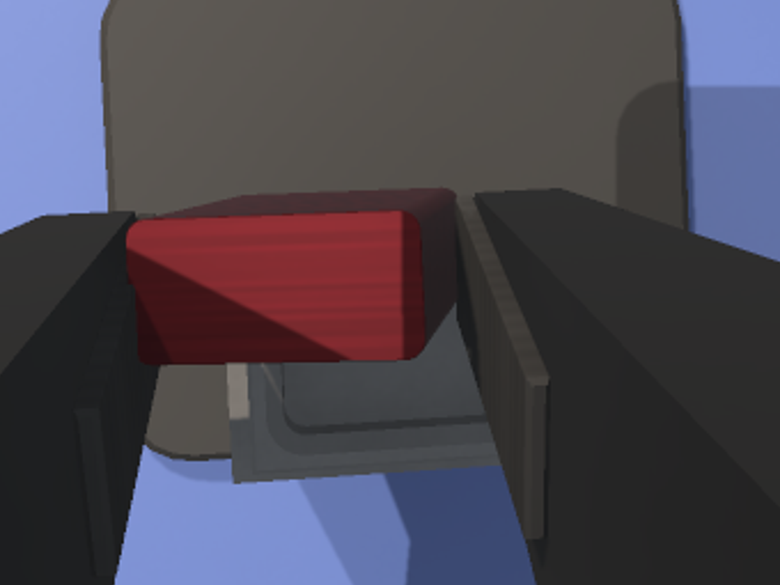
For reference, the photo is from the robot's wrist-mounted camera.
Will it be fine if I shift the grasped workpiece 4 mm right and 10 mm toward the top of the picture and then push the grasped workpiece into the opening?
No. That move goes the wrong way. Tilt the grasped workpiece's rear end 12° right, pivoting on its leading end. Move the grasped workpiece 4 mm right and 10 mm toward the bottom of the picture. Then guide it straight in.
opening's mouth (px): (399, 371)
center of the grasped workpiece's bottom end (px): (345, 248)
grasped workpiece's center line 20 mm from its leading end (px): (278, 286)
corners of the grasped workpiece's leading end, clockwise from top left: (229, 195), (458, 186), (463, 302), (234, 308)
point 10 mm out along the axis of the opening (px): (407, 401)
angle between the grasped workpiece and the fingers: 21°
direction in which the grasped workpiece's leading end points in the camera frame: [0.12, -0.03, 0.99]
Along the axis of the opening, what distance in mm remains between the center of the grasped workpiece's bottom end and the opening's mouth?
Hard to tell when looking along the axis: probably 2 to 13 mm. A look from the side would settle it.
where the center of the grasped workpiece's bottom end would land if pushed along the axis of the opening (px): (344, 243)
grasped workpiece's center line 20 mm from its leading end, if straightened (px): (348, 285)
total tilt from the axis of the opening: 12°
